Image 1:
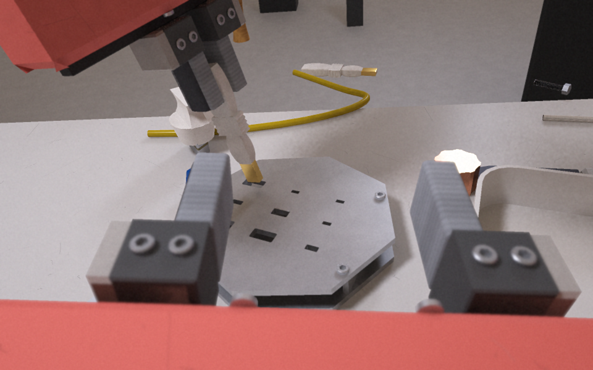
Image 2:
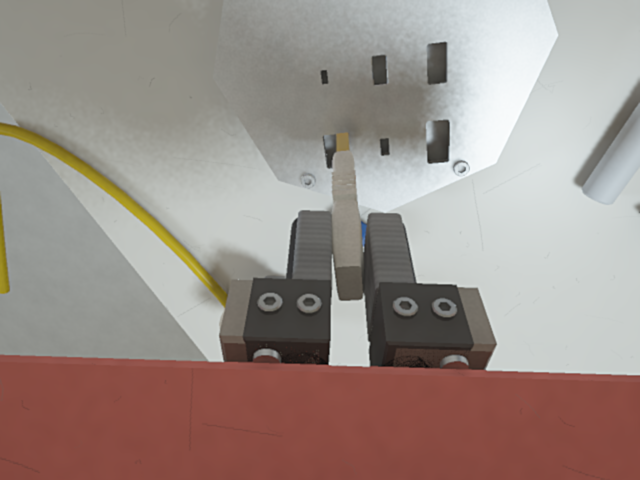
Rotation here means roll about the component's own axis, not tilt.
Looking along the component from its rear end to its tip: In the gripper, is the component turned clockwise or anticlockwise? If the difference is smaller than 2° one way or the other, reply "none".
Anticlockwise

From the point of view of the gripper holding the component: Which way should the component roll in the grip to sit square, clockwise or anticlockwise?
Clockwise

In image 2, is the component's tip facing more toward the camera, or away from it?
Away

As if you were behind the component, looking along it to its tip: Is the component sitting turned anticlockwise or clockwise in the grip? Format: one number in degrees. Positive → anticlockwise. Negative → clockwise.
+8
